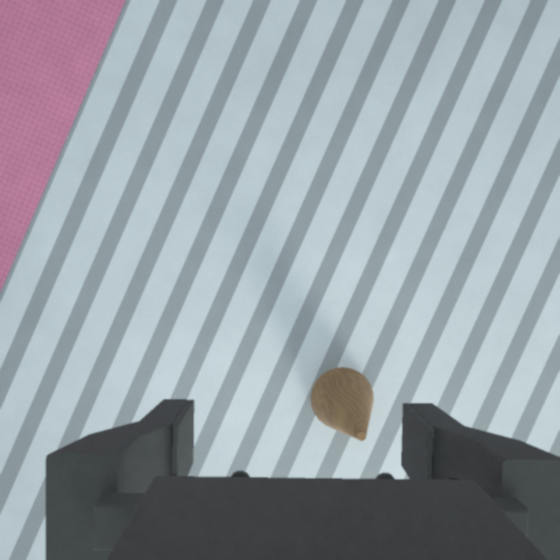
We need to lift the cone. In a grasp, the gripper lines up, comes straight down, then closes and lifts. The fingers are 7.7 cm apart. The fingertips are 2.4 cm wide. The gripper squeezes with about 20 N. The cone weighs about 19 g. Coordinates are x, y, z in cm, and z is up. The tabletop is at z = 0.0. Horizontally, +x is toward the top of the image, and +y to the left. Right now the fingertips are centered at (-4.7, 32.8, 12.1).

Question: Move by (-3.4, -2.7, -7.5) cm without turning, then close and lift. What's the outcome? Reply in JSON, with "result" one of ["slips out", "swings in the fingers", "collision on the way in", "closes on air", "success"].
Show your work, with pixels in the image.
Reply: Open fingertips: (270, 439) and (410, 441)
Their height above the table: 4.6 cm
Way in: clear.
The fingers overlap it by 1.7 cm from their tips.
Width at the pads: 1.4 cm
Once gripped, the pads press on it about 15° from head-on.
Weight: about 19 g
Center of mass: (346, 407), 0.2 cm horizontally from the middle of where it's gripped
The pads can hold that.
Answer: {"result": "success"}

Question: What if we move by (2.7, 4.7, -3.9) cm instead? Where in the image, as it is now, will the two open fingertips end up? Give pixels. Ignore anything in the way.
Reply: (107, 339) and (275, 342)

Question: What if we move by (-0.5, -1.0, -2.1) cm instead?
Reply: (228, 423) and (411, 426)

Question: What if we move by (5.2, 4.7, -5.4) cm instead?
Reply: (118, 285) and (275, 288)
